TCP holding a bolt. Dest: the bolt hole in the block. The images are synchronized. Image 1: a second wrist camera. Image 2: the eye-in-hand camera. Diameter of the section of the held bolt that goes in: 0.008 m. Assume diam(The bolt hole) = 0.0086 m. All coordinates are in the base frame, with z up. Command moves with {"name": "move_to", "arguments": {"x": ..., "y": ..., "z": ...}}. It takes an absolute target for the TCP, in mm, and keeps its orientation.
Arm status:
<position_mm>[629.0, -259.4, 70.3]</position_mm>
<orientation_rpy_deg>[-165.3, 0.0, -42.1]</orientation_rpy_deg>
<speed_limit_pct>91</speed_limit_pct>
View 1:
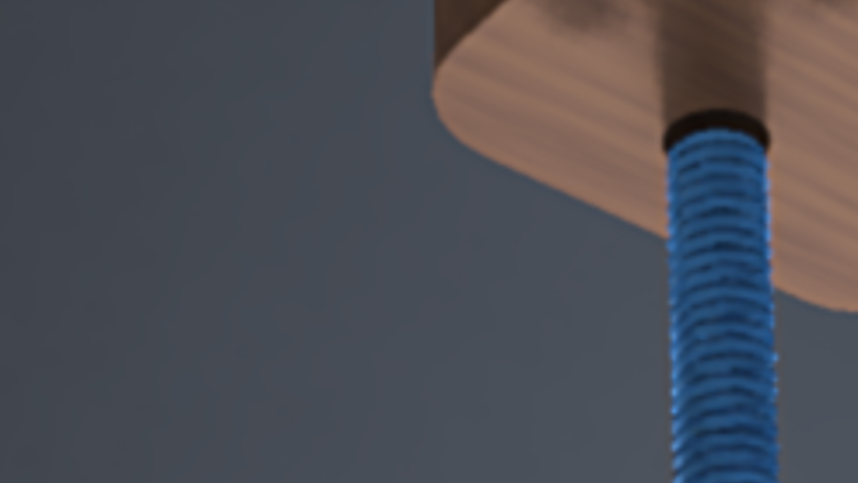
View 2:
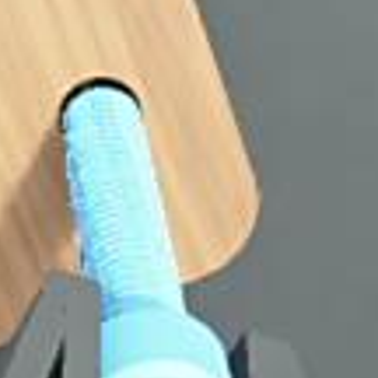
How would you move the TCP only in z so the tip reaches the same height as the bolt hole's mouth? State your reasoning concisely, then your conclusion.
Now at [629.0, -259.4, 70.3]
Move by [0.0, 0.0, -1.5]
x: 629.0 + 0.0 = 629.0
y: -259.4 + 0.0 = -259.4
z: 70.3 - 1.5 = 68.8
Answer: {"name": "move_to", "arguments": {"x": 629.0, "y": -259.4, "z": 68.8}}
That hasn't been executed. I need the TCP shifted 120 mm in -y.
{"name": "move_to", "arguments": {"x": 629.0, "y": -379.4, "z": 70.3}}
